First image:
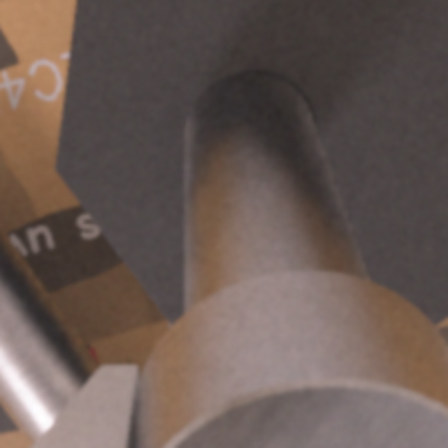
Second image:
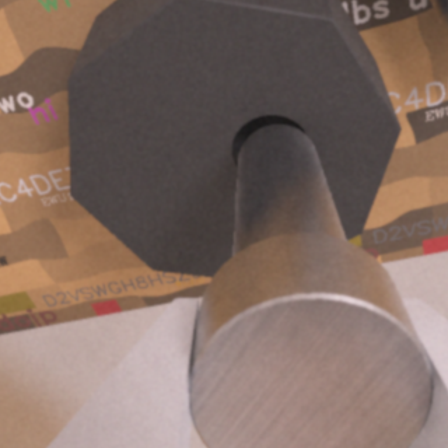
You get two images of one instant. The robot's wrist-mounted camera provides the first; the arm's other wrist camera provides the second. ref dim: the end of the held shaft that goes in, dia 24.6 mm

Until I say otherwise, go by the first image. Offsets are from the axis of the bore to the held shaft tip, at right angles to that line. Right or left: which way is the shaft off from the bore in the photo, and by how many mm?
Left, 1.9 mm

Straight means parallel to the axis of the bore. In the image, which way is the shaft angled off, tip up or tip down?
Tip up
